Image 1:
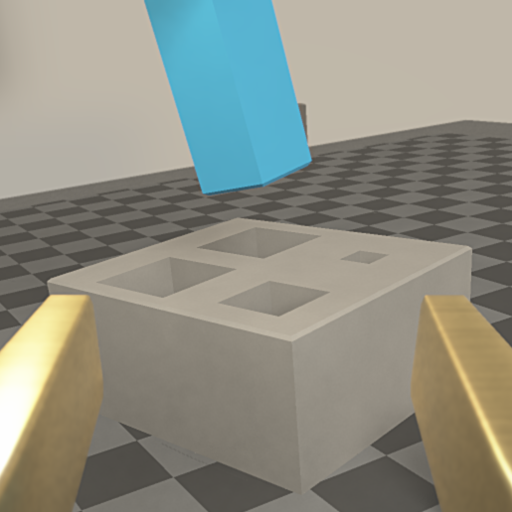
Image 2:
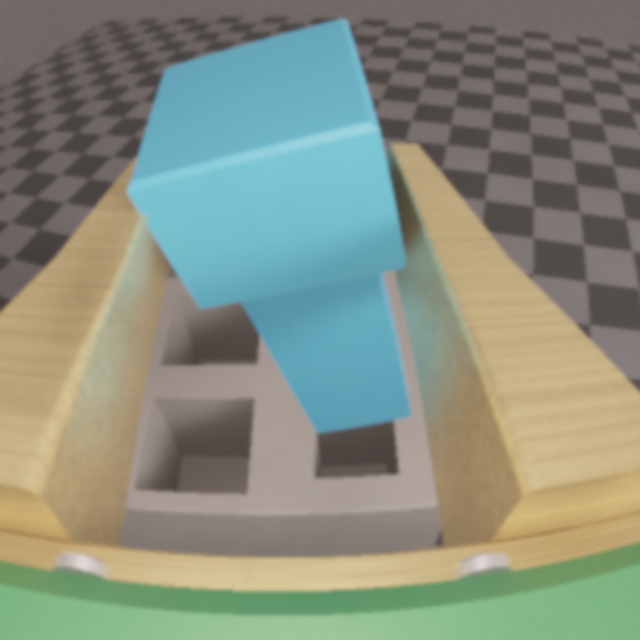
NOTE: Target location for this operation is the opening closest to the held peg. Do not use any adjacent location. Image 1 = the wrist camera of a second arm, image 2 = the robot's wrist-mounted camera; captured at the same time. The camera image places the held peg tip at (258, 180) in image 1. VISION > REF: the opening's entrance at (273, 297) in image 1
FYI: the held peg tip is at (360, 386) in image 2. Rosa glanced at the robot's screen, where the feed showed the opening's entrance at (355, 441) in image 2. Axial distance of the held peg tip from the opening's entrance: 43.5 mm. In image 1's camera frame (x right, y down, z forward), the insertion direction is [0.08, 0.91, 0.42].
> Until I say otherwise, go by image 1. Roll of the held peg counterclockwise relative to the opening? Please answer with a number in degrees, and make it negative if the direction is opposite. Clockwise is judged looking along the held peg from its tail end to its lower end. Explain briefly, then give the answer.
Across its lower end, its midline runs from (231, 185) to (286, 175)
Matched to the opening, that would run from (232, 184) to (285, 176)
So it's rolled about 2° counterclockwise
=> 2
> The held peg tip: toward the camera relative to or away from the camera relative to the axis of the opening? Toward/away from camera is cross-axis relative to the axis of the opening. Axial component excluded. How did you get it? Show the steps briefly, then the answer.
Image 1: lower end at (258, 180), opening at (273, 297)
Image 2: lower end at (360, 386), opening at (355, 441)
Let g be the gap along the axis, d the offset away from image 1's camera, and s the offset to the right in image 1
s ≈ -2.4 mm
In image 1 it looks 39.7 mm out along the axis: 0.95 g + 0.32 d = 39.7
In image 2 it looks 1.7 mm across the axis (right is positive): -0.69 d + 0.72 s = 1.7
Solving: g = 43.5 mm, d = -5.0 mm
=> toward
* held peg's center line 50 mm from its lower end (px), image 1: (215, 24)
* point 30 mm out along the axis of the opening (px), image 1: (267, 216)
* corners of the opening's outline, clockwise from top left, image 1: (216, 302), (269, 280), (330, 292), (278, 316)
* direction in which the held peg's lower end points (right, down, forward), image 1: [0.27, 0.89, 0.36]
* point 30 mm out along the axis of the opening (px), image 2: (354, 396)
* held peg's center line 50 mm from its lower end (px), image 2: (322, 284)
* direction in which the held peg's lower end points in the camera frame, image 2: [0.28, 0.71, 0.65]
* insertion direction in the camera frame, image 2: [0.10, 0.80, 0.59]
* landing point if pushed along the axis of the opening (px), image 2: (359, 453)
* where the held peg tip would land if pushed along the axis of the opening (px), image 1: (267, 302)
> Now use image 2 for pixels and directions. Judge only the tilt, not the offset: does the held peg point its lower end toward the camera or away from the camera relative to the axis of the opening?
away
